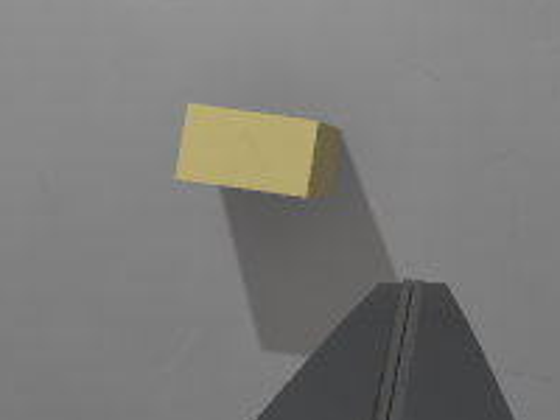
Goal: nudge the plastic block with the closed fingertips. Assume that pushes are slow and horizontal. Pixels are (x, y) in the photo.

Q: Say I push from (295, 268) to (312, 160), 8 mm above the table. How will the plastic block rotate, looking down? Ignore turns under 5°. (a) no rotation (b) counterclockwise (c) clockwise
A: b
